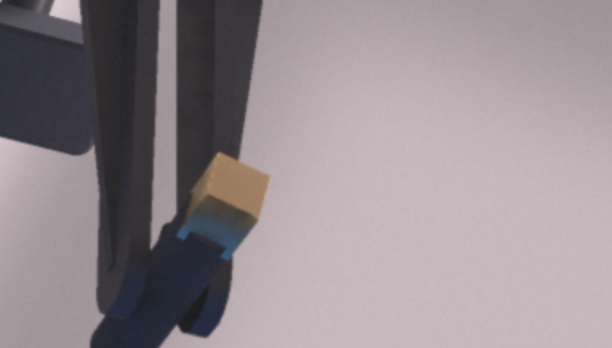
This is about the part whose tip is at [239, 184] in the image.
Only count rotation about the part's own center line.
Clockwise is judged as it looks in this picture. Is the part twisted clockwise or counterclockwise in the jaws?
Clockwise
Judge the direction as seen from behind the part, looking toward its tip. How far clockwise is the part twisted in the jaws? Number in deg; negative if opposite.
-14
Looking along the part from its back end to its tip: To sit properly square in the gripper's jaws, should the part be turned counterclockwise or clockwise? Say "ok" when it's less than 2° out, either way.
Clockwise
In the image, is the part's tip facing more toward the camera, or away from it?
Toward
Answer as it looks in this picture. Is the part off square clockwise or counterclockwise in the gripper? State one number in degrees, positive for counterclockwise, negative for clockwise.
-14
